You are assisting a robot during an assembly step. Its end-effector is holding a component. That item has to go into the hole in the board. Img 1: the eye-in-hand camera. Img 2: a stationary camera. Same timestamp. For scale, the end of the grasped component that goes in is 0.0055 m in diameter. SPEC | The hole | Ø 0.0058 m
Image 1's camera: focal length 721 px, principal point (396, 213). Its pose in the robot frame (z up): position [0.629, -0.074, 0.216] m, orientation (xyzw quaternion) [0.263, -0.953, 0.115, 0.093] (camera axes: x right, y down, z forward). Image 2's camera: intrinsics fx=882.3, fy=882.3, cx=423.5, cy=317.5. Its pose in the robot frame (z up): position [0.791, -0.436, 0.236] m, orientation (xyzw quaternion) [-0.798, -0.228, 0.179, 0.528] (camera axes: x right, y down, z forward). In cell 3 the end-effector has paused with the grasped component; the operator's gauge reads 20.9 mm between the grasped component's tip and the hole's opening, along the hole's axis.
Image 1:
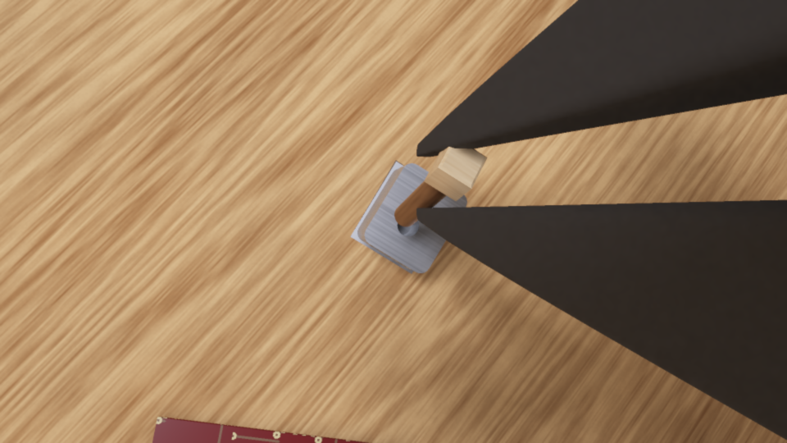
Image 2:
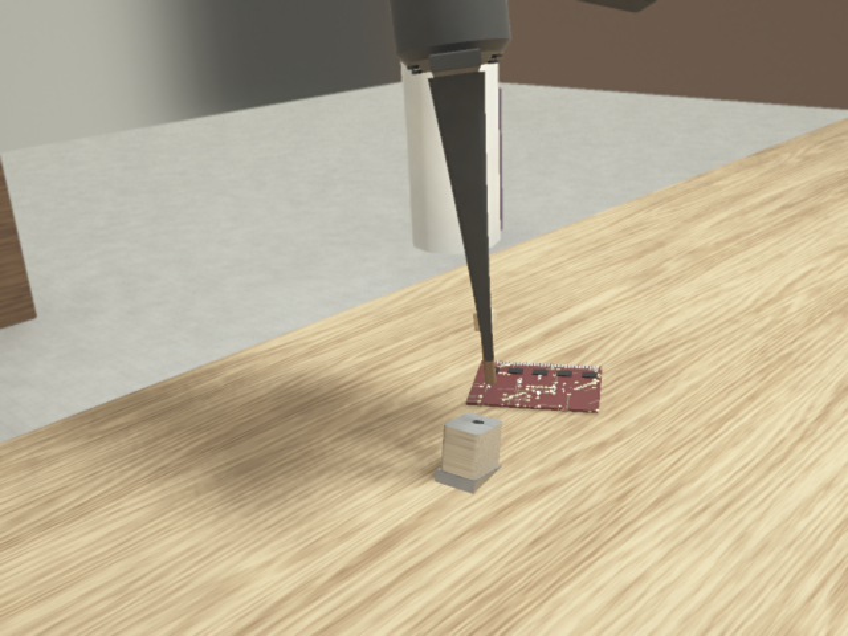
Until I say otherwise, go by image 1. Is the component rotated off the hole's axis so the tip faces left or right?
left
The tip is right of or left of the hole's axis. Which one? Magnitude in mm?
3.9 mm left
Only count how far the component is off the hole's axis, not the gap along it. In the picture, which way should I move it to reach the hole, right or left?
right
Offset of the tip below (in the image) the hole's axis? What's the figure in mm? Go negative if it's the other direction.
-2.6
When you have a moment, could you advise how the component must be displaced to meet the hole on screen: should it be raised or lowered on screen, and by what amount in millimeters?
Lowered, 2.6 mm
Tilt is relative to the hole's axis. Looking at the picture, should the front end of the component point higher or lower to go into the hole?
higher
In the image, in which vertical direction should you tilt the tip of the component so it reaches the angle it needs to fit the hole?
Up
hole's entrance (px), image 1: (408, 225)
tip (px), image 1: (405, 215)
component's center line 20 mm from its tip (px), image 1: (433, 189)
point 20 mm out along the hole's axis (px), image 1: (421, 226)
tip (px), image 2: (490, 381)
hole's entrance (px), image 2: (478, 422)
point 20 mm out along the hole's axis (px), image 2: (481, 381)
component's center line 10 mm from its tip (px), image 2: (488, 363)
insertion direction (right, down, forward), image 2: [-0.07, 0.97, 0.22]
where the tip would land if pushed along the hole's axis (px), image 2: (486, 424)
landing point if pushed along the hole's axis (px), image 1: (393, 215)
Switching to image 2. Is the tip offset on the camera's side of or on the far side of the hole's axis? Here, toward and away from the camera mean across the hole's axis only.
camera's side
